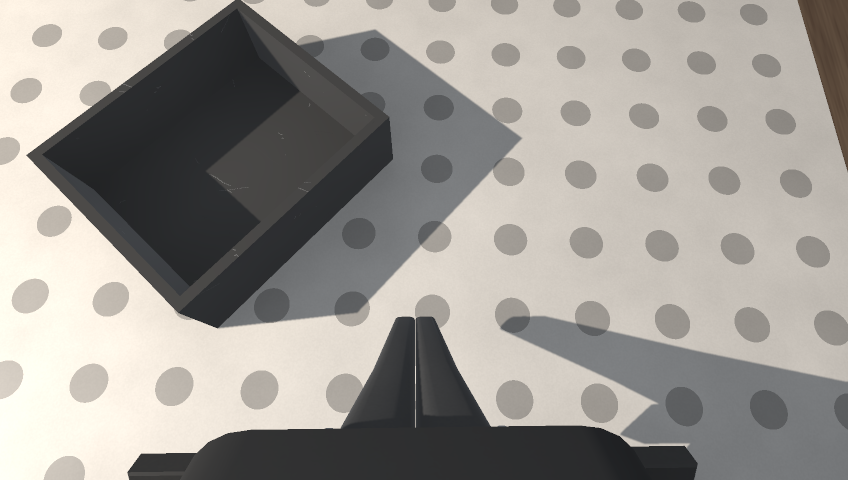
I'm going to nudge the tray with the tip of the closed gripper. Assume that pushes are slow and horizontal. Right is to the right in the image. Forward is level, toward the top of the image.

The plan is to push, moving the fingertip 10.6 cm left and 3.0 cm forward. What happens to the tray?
It slides, and turns clockwise by about 30° (seen from above).
